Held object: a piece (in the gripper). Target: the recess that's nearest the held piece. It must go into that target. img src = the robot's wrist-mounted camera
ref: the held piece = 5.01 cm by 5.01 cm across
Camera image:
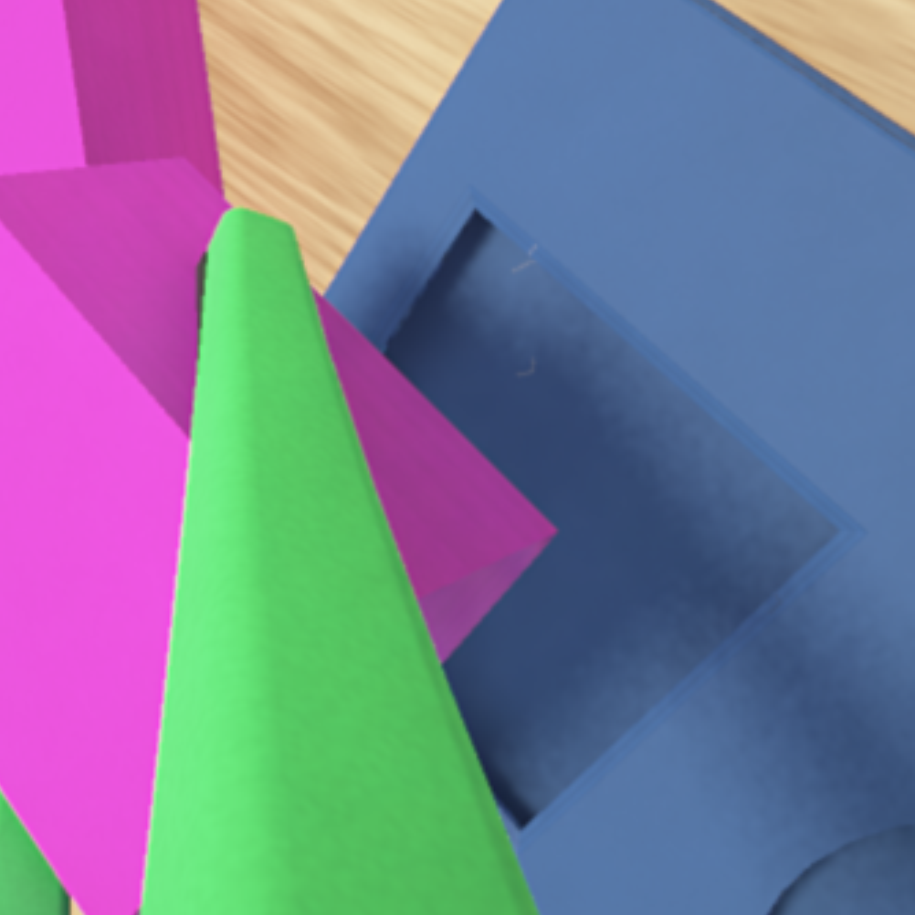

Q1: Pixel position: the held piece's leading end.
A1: [239, 515]
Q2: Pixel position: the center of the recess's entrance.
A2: [493, 527]
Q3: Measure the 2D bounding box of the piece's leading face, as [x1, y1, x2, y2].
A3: [32, 157, 558, 837]
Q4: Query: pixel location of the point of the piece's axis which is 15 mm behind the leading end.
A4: [128, 554]
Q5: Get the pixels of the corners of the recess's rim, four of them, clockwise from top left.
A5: [470, 207], [836, 532], [515, 834], [261, 525]
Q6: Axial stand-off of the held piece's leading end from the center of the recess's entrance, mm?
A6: 35 mm
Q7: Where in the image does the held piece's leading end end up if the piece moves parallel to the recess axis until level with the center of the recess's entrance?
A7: [442, 476]
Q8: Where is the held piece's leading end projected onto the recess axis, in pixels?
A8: [292, 577]
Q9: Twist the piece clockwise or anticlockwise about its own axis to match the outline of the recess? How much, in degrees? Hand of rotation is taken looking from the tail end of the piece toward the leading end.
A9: Anticlockwise, 1.8 degrees
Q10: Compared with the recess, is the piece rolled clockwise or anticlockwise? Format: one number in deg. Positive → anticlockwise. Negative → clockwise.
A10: -1.8
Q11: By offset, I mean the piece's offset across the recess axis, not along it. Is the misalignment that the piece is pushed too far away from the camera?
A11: Yes
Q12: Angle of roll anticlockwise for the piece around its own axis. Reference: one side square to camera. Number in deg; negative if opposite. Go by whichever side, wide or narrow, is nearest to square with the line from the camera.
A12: 29.0
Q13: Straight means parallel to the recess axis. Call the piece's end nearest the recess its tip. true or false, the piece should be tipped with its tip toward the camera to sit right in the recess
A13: false
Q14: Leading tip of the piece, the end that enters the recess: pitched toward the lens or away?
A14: Toward the lens
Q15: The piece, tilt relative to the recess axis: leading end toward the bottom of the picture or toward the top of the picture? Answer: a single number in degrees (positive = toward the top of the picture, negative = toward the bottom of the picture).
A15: 6.5
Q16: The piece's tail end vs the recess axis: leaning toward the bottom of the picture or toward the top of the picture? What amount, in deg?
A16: Down, 6.5 degrees
